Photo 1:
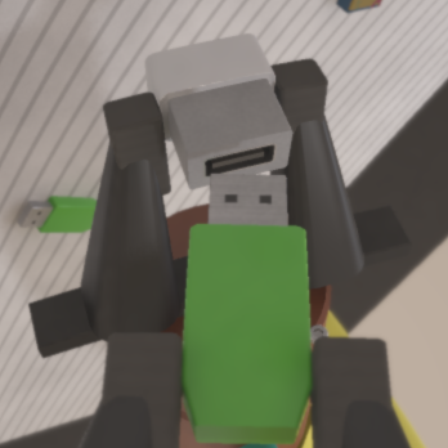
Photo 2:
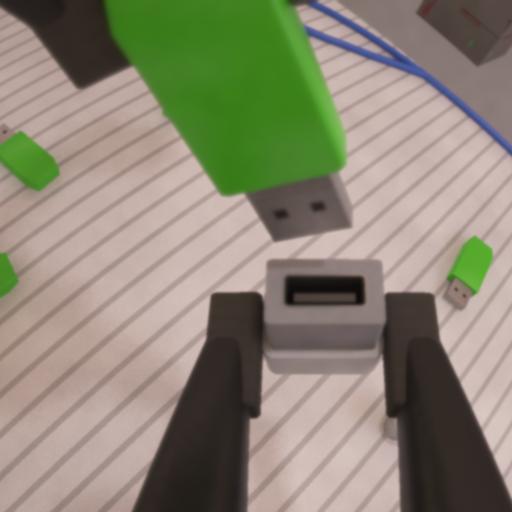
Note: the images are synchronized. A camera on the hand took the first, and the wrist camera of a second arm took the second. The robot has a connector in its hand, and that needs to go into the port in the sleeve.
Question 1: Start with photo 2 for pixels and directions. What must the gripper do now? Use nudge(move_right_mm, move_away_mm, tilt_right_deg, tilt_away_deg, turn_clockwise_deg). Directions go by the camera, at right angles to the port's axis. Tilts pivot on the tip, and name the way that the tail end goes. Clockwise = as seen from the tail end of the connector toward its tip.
nudge(2.1, -6.3, 19, -9, -1)

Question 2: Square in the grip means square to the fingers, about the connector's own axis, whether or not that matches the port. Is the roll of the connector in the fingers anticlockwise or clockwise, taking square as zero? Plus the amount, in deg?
0.0 deg

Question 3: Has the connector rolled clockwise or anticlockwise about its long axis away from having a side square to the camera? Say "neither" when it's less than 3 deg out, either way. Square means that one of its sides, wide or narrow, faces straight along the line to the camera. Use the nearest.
clockwise
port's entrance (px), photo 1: (239, 160)
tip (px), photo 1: (248, 182)
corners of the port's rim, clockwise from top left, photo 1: (204, 160), (275, 143), (272, 161), (205, 177)
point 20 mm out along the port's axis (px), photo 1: (277, 254)
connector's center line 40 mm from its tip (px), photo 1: (246, 404)
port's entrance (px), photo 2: (324, 290)
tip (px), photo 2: (313, 224)
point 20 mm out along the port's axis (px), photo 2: (329, 221)
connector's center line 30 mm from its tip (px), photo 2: (224, 53)
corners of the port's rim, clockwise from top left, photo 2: (284, 275), (364, 275), (366, 305), (283, 305)
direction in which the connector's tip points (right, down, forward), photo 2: [0.32, 0.47, 0.82]
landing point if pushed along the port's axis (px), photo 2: (313, 254)
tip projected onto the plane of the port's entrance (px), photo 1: (230, 140)

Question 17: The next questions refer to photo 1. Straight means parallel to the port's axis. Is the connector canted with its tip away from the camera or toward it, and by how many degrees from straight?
Tip away from the camera, 14.6°
